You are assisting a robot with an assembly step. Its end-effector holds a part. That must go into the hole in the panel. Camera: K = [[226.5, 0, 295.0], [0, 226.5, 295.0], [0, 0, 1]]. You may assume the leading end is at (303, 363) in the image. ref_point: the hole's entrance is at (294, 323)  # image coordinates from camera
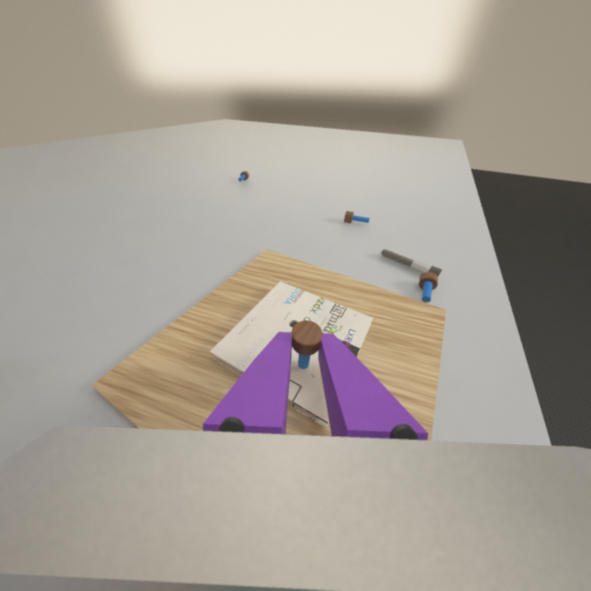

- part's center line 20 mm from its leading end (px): (305, 345)
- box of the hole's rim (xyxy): [289, 320, 299, 327]
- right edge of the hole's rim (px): (299, 324)
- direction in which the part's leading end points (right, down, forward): [-0.03, 0.70, 0.72]
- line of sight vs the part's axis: 28 deg
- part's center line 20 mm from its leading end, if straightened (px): (305, 343)
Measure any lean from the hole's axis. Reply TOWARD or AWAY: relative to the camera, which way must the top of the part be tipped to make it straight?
AWAY
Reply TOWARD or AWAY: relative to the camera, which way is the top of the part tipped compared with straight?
TOWARD
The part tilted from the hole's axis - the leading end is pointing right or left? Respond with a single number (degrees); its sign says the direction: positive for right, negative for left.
-1
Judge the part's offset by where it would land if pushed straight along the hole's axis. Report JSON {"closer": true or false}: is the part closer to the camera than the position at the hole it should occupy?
{"closer": true}
